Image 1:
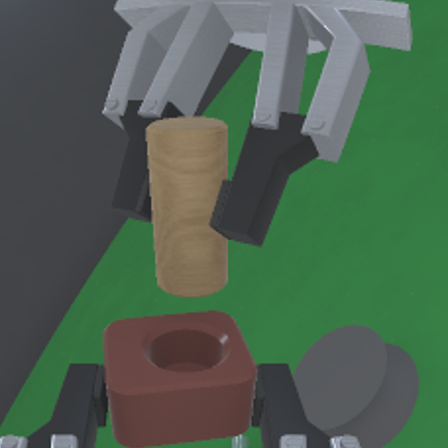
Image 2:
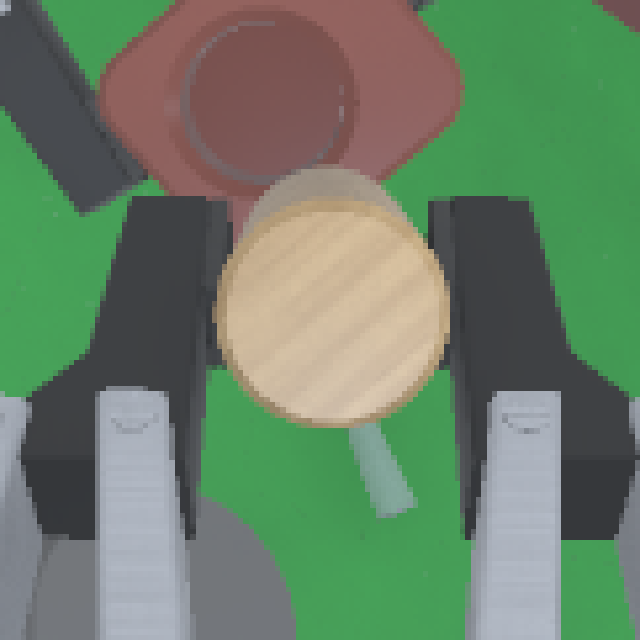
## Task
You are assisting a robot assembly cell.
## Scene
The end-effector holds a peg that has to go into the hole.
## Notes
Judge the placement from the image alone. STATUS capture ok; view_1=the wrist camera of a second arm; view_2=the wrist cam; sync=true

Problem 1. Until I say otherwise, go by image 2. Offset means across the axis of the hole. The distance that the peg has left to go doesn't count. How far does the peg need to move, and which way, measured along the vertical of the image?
19 mm toward the top
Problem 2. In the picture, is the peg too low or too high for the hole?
It's too low in the picture.
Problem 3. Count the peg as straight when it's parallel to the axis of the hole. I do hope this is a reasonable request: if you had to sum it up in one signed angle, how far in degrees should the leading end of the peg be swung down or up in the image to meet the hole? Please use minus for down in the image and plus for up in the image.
+2°
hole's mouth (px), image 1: (186, 344)
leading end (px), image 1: (192, 281)
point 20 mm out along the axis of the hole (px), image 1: (185, 285)
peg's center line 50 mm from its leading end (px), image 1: (187, 129)
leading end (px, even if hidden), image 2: (326, 251)
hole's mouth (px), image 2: (261, 103)
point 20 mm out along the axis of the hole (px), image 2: (253, 111)
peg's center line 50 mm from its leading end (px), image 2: (332, 313)
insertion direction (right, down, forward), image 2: [0.00, -0.20, 0.98]
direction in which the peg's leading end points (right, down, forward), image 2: [-0.02, -0.16, 0.99]
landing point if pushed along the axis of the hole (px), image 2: (327, 240)
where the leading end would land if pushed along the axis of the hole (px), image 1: (192, 308)
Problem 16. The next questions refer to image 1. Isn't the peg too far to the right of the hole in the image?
Yes
